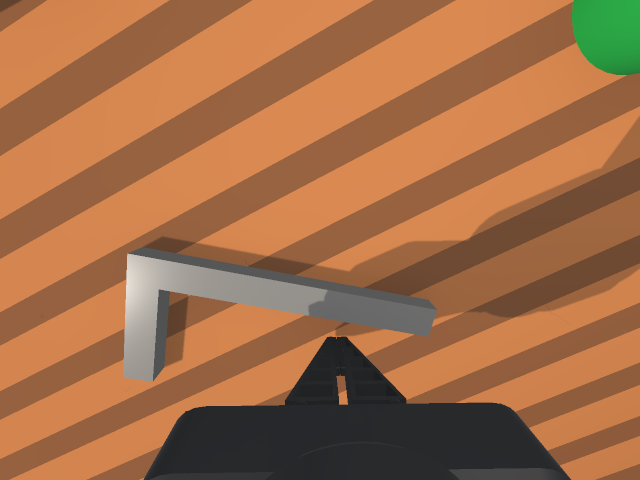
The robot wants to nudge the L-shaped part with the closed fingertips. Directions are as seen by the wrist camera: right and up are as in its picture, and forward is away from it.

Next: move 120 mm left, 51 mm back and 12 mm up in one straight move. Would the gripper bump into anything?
No

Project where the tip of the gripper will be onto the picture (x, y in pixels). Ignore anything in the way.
(35, 358)
